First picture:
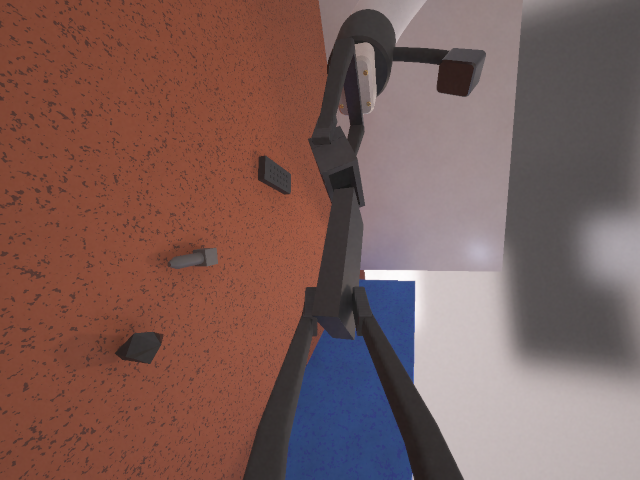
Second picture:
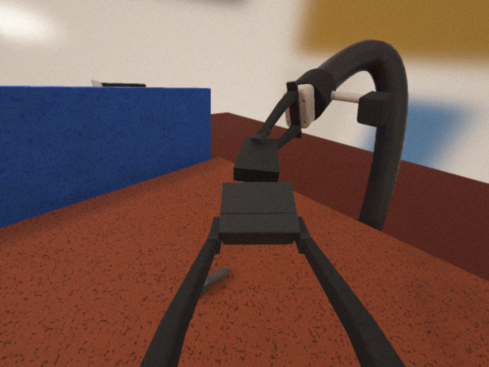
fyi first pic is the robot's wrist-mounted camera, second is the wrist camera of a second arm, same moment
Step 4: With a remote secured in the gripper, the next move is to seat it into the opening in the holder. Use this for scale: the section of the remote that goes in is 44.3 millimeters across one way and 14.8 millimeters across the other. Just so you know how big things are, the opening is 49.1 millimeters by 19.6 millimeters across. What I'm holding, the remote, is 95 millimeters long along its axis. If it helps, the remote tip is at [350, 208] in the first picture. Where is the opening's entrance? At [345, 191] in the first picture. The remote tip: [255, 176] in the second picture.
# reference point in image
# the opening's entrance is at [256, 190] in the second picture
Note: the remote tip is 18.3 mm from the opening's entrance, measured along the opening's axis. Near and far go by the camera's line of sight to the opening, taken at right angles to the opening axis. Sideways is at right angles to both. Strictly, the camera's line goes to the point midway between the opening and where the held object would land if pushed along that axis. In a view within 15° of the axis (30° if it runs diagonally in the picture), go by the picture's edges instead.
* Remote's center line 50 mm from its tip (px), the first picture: [343, 262]
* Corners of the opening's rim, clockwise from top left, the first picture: [328, 175], [352, 165], [360, 204], [340, 212]
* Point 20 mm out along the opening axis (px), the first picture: [353, 208]
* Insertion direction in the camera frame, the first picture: [-0.26, -0.81, 0.53]
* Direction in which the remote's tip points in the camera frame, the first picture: [0.16, -0.82, 0.55]
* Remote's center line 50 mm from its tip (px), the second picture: [258, 155]
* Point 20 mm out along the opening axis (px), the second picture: [255, 173]
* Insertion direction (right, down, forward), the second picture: [0.00, 0.82, -0.57]
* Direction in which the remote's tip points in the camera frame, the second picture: [-0.12, 0.53, -0.84]
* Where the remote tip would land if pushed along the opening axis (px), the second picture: [256, 192]
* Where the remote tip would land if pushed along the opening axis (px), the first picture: [343, 192]
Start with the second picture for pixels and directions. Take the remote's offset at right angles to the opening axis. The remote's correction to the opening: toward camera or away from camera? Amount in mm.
Toward camera, 2.4 mm.
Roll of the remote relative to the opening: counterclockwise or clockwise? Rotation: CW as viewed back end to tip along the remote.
Counterclockwise
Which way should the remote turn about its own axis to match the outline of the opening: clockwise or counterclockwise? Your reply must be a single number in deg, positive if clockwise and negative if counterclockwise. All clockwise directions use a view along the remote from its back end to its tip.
2
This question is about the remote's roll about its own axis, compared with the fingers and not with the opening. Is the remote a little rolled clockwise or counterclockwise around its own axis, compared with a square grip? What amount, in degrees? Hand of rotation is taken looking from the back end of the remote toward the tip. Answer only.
Counterclockwise, 17 deg
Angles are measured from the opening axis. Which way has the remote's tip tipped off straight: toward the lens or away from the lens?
Toward the lens, by 24°.
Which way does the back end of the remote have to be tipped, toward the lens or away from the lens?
Toward the lens
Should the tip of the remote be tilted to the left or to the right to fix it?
The tip should be tilted to the right.
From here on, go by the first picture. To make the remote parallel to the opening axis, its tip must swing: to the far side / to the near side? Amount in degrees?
Near side, 10 deg
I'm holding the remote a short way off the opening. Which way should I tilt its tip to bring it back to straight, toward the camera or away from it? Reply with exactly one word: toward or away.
toward
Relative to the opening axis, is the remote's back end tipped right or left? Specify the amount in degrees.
Left, 22 deg
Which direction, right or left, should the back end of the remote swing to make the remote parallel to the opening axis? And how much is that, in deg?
Right, 22 deg
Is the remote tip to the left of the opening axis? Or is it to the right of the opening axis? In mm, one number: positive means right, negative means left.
-2.4
